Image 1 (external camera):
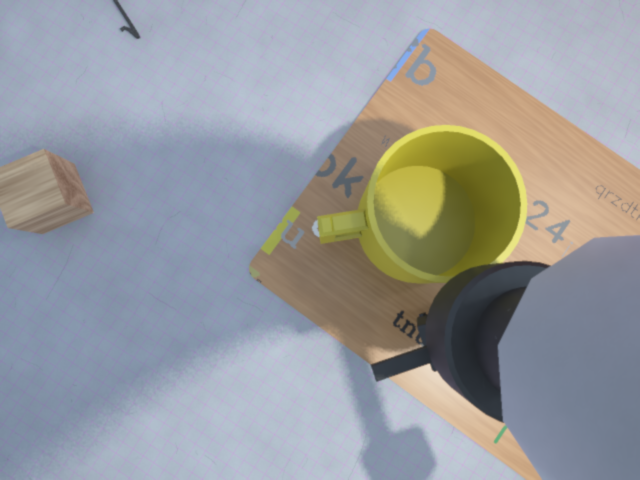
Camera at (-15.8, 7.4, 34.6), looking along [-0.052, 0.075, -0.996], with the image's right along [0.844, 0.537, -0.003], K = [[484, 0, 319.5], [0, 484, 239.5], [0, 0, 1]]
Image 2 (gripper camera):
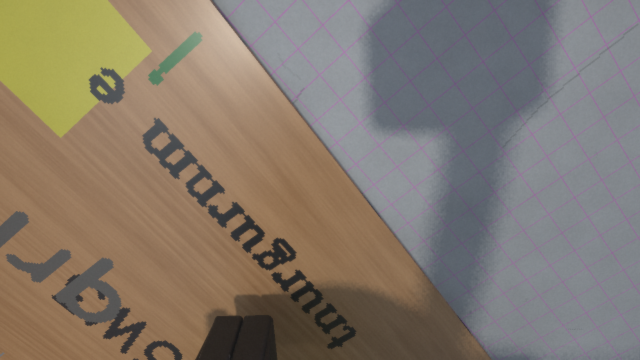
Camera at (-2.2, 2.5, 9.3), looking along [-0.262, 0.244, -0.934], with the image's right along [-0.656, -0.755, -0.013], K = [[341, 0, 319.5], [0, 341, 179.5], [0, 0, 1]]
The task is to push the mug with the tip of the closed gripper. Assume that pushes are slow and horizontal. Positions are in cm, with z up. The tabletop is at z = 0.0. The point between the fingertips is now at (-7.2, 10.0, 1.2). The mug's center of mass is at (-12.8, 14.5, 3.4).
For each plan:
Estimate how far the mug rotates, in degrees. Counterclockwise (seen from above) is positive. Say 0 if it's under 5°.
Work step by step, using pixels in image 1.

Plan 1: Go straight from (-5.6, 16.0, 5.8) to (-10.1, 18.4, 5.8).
Center of mass: (419, 216)
Path: (544, 253) to (498, 180)
Looking along the push, its line passes 4.7 cm right of the center of mass.
Pushing on the right turns it counterclockwise.
Answer: 30
